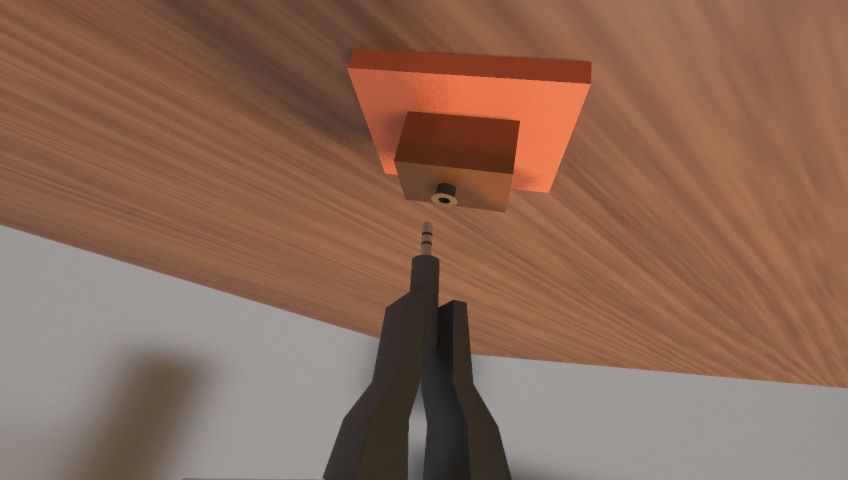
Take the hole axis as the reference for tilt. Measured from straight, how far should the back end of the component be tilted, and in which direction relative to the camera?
6°, away from the camera

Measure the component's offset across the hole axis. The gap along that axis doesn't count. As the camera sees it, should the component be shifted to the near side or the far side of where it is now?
the near side

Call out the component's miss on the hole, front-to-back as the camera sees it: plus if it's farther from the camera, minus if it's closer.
+7.9 mm

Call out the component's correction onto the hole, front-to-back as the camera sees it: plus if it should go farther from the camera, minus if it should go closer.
-7.9 mm

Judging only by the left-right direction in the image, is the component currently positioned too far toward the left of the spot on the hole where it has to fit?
Yes

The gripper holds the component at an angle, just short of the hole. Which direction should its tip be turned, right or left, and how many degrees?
Right, 8 degrees

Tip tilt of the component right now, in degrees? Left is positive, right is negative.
+8°
